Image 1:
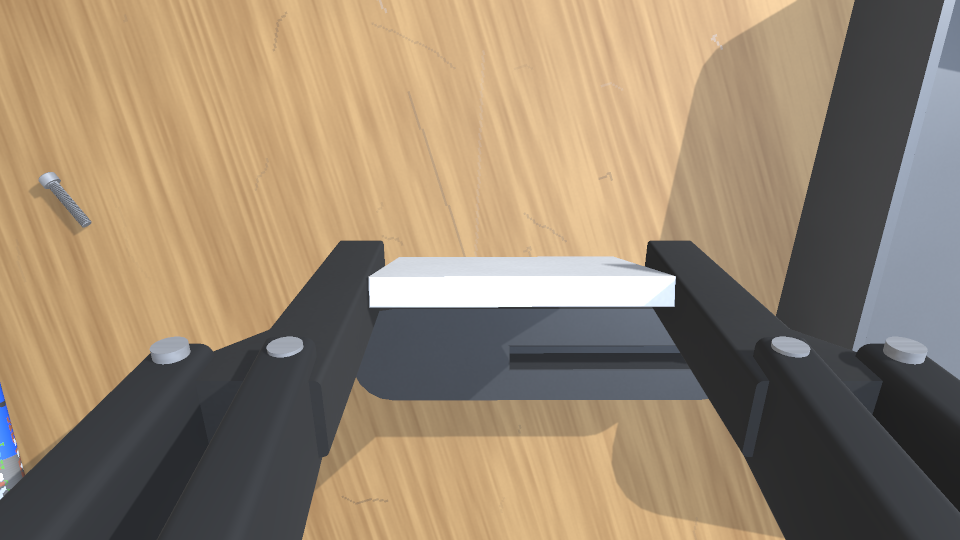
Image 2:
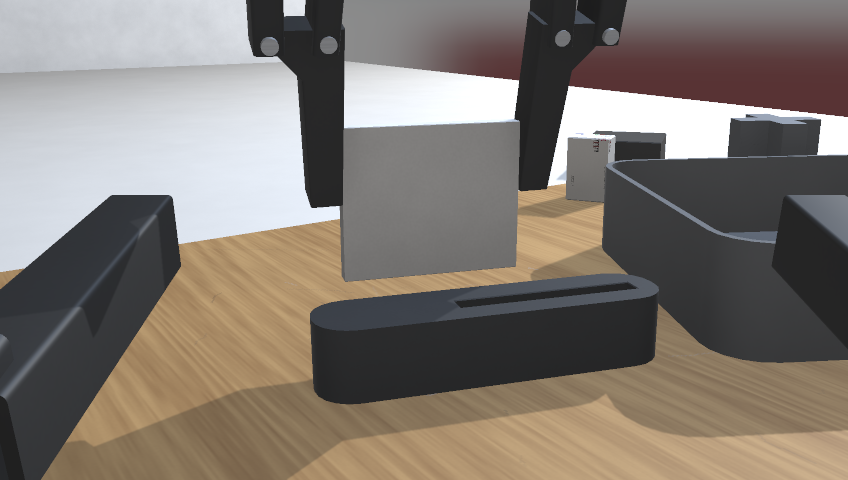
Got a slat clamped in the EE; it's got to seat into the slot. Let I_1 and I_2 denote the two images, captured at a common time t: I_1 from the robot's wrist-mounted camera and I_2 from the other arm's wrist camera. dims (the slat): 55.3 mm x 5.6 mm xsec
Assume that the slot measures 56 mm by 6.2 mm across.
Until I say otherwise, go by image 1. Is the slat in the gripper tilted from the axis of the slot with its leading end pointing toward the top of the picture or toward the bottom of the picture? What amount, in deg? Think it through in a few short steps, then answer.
Leading end at (506,267)
30 mm back along its center line: (515,281)
If it were straight, that would be at (514,280)
The difference has a component of 0.9 px toward the bottom of the picture
At about 4.78 px/mm, that's 0.9 / 4.78 = 0.2 mm
Its tail end leans asin(0.2 / 30) = 0° that way
So: 0 degrees
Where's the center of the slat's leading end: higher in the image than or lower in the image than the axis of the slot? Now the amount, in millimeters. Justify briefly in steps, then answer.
Leading end at (506,267), slot at (614,358)
Gap along the axis ≈ 2.4 mm
Pushed straight in, it lands at (506,266)
Its miss has a component of 91.6 px toward the top of the picture
Scale that way ≈ 3.73 px/mm
Offset = 91.6 / 3.73 = 24.6 mm
So: 24.6 mm higher
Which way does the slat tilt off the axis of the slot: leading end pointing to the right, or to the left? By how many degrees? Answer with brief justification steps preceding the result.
Leading end at (506,267)
30 mm back along its center line: (515,281)
If it were straight, that would be at (514,280)
The difference has a component of 1.2 px to the right
At about 4.8 px/mm, that's 1.2 / 4.8 = 0.2 mm
Its tail end leans asin(0.2 / 30) = 0° that way
So: 0 degrees
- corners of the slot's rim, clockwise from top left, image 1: (509,346), (719,346), (718,369), (509,369)
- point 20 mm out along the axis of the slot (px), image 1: (634,378)
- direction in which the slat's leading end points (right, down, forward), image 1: [-0.02, -0.10, 0.99]
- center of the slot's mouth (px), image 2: (547,294)
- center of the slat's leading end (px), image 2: (430,271)
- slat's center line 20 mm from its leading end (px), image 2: (430,209)
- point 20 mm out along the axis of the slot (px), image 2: (549,228)
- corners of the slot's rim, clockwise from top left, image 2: (454,300), (627,282), (637,288), (461,307)
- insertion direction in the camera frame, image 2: [0.01, 0.97, 0.26]
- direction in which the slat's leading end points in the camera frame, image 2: [0.00, 0.96, 0.26]
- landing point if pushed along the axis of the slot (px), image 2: (430,279)
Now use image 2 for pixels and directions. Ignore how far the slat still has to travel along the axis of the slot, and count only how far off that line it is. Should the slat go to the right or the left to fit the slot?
It should go to the right.
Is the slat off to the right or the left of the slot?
It's off to the left.
